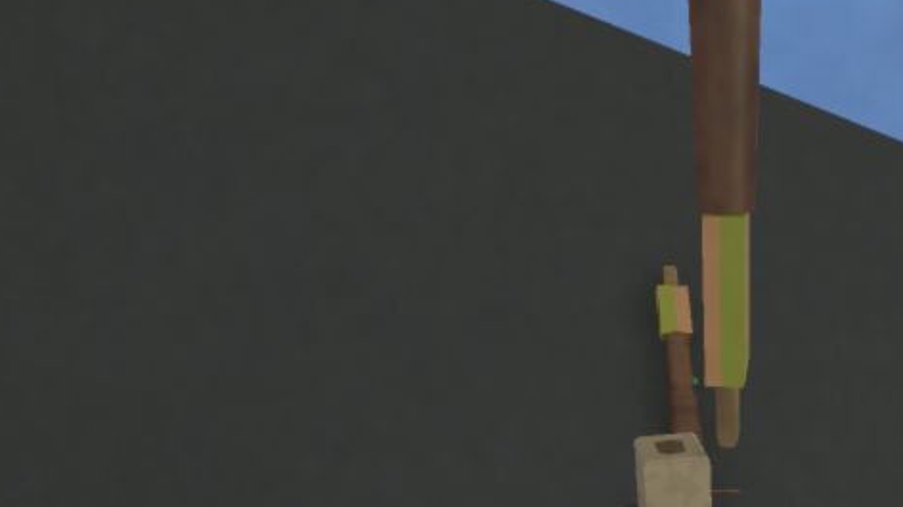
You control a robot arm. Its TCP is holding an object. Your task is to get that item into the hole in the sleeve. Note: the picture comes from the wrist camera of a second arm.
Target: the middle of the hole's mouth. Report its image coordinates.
(670, 445)
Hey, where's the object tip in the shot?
(728, 441)
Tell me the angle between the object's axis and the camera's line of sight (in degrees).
67
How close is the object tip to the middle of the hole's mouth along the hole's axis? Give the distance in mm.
0.7 mm
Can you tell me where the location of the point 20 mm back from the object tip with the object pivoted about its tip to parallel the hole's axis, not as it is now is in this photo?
(723, 208)
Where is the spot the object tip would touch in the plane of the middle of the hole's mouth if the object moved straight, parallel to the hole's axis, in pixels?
(728, 448)
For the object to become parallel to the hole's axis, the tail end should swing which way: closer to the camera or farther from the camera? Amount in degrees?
5° farther
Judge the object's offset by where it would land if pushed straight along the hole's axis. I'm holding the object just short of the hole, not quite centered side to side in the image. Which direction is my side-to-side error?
Rightward.
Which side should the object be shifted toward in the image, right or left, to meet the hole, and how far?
Left, 5.3 mm
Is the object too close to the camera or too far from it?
Too close
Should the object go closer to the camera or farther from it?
Farther
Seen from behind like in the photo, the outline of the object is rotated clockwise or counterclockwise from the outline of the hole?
clockwise
